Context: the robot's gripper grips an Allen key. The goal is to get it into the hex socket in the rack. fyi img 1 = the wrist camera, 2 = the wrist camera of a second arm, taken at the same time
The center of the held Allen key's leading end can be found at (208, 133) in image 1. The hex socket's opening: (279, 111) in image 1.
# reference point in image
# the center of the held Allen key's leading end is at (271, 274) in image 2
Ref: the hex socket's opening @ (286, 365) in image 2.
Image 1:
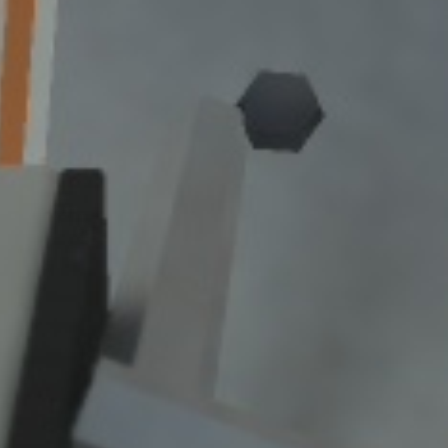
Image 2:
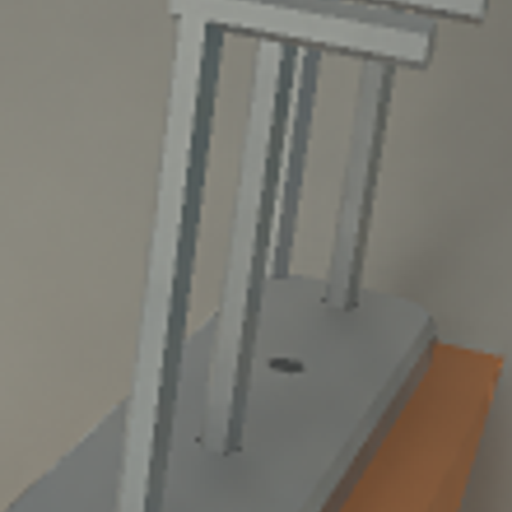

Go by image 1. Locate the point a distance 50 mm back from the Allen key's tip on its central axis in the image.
(158, 360)
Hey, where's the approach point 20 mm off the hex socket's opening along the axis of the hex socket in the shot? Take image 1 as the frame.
(273, 175)
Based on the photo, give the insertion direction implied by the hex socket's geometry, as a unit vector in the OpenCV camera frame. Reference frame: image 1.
[0.00, -0.19, 0.98]
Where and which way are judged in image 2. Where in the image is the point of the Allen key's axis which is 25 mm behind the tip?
(299, 84)
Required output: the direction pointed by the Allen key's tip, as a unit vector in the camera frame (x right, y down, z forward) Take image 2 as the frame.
[-0.14, 0.93, 0.34]
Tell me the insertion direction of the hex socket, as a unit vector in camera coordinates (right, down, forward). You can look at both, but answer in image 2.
[-0.14, 0.93, 0.34]
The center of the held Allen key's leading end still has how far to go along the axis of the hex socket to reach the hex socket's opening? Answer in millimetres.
11.7 mm
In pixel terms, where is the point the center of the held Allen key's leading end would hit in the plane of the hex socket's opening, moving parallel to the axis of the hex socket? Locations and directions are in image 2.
(259, 358)
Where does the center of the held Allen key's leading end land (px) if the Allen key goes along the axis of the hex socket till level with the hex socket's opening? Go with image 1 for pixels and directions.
(215, 99)
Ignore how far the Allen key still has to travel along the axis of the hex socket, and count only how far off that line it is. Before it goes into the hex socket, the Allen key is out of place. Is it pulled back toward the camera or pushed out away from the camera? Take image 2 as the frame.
Pushed out
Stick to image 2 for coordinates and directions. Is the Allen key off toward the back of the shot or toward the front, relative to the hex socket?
Toward the back
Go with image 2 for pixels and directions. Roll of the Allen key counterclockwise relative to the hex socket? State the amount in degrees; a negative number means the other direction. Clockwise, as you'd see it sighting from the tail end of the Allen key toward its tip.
-16
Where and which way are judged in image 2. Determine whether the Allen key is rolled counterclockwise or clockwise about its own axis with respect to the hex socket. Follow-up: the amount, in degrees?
clockwise, 16°
